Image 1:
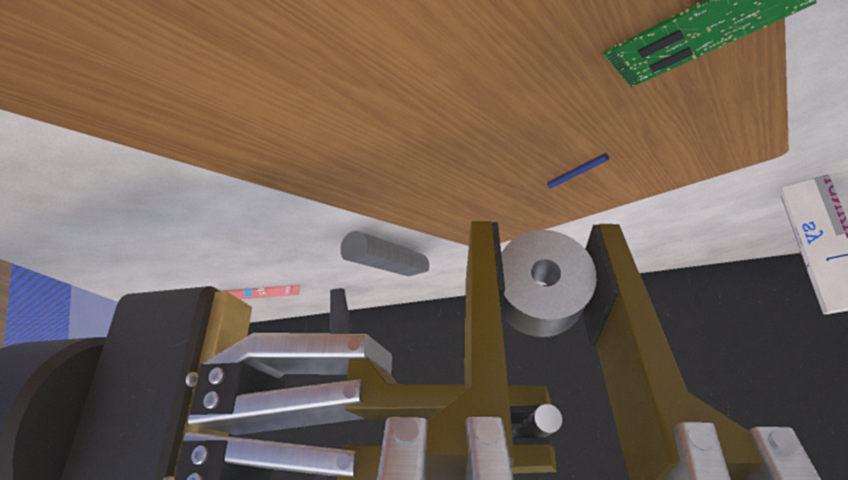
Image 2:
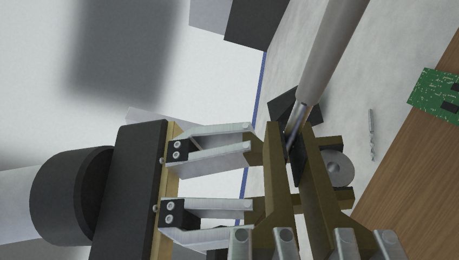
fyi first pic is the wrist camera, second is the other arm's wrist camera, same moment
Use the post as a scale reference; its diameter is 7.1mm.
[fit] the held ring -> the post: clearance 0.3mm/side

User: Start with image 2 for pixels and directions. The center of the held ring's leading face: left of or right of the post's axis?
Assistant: Right
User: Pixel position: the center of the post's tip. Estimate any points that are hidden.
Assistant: (278, 162)
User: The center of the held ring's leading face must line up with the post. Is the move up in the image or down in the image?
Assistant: Up
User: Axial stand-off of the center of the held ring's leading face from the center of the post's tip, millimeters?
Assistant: 4.2 mm
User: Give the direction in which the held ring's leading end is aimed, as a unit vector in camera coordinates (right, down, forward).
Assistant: [0.02, -0.55, -0.84]
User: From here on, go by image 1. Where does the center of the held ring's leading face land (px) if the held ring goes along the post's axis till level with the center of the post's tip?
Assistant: (535, 299)
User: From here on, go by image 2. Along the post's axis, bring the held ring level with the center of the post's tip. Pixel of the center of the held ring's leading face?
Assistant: (335, 164)
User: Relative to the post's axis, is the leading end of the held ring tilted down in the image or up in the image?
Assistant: Up
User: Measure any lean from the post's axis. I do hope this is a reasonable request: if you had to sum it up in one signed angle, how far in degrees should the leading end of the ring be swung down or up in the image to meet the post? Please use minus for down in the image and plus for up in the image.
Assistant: -4°
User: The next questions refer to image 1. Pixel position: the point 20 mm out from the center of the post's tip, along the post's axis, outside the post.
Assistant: (567, 404)
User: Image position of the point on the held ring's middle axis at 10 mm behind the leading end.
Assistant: (543, 280)
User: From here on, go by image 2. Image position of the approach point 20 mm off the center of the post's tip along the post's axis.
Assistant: (273, 174)
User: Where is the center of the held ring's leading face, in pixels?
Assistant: (333, 167)
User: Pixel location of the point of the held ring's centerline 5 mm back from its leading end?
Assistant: (330, 170)
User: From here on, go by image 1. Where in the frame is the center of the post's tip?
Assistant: (548, 418)
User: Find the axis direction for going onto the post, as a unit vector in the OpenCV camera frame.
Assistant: [0.00, 0.46, 0.89]
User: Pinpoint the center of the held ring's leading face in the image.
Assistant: (538, 293)
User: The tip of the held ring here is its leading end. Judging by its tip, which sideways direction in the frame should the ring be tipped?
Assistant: Left
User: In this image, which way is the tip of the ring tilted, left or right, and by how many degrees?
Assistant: Right, 4 degrees
